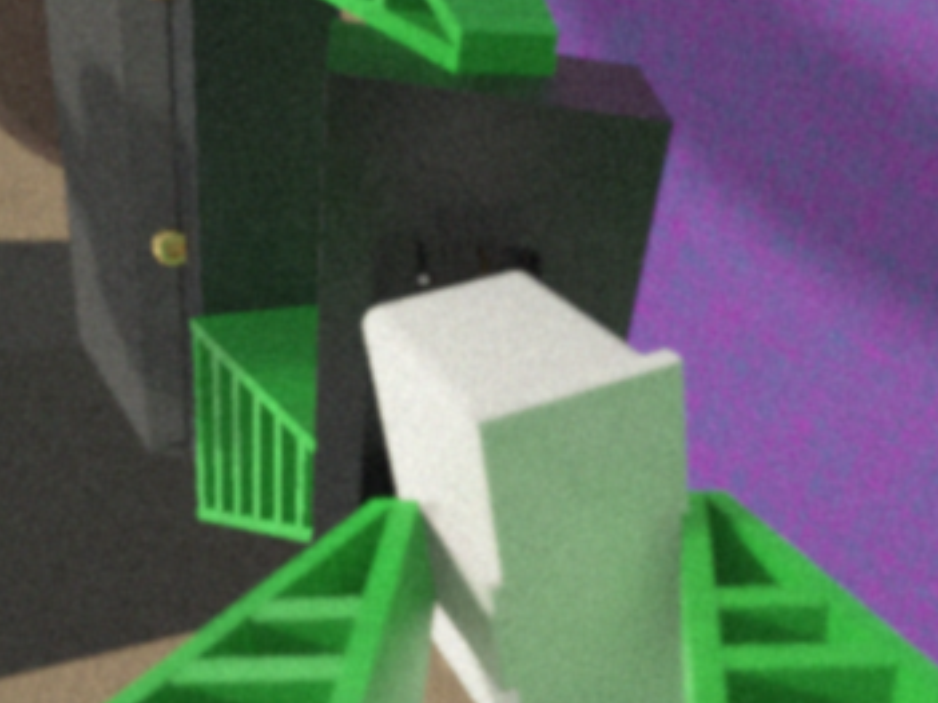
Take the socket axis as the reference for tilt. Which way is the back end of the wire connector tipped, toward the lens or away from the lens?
Toward the lens
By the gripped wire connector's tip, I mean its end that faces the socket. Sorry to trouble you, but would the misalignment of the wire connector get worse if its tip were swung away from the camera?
Yes
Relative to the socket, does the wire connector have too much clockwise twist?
No.
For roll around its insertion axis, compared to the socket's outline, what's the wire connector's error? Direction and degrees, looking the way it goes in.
Counterclockwise 13°
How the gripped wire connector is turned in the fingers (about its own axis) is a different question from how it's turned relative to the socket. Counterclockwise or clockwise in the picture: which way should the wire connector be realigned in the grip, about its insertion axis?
clockwise
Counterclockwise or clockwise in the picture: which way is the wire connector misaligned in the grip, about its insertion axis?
counterclockwise
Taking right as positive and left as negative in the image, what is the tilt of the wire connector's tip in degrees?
-19°
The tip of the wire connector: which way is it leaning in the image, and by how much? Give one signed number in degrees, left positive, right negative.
19°
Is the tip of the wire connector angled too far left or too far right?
Too far left
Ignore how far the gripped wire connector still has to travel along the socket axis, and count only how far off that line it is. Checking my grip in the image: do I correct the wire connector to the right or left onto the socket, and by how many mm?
Left, 2.2 mm
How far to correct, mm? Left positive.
2.2 mm
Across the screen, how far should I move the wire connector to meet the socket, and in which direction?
2.2 mm to the left
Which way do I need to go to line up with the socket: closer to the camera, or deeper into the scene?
Deeper into the scene.
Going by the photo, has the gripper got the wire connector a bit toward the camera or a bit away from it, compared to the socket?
A bit toward the camera, 1.2 mm.
